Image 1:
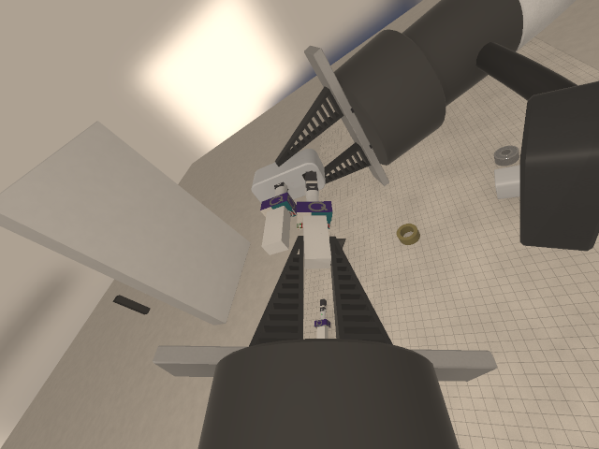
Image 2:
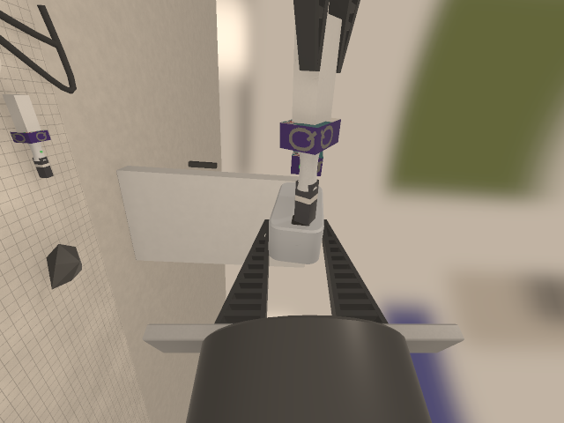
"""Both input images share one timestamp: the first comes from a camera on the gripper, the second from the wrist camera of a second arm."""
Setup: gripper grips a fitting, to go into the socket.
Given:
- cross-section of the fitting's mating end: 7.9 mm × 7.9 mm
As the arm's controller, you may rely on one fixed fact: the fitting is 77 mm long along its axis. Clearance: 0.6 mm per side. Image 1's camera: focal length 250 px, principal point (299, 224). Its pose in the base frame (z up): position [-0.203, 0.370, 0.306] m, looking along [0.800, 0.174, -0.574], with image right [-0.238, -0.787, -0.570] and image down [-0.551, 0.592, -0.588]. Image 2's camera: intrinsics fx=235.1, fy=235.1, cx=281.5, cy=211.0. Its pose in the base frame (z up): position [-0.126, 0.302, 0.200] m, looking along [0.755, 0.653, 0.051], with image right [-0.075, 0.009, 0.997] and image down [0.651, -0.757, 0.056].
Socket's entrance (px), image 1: (309, 176)
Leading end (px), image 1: (310, 175)
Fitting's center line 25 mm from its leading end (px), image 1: (312, 198)
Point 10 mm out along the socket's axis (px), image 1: (309, 185)
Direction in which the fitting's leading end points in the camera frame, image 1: [-0.02, -0.74, 0.67]
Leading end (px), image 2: (304, 219)
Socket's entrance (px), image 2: (300, 220)
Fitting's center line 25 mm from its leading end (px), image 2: (308, 171)
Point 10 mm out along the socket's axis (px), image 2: (302, 202)
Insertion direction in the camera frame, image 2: [-0.04, 0.86, 0.50]
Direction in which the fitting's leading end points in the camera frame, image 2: [-0.01, 0.86, 0.52]
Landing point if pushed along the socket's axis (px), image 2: (304, 222)
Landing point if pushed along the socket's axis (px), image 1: (310, 174)
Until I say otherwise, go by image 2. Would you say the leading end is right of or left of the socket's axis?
Right
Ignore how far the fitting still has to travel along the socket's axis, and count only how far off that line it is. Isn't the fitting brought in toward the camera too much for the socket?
Yes
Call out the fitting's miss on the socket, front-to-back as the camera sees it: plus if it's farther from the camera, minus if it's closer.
-1.9 mm
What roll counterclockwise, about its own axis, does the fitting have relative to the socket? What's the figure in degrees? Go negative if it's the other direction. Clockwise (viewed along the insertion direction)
-26
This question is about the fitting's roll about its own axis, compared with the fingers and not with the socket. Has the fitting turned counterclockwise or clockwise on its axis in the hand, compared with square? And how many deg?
0°
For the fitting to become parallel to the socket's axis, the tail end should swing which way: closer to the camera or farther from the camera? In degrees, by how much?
1° farther
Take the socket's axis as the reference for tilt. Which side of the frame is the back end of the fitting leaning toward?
Left
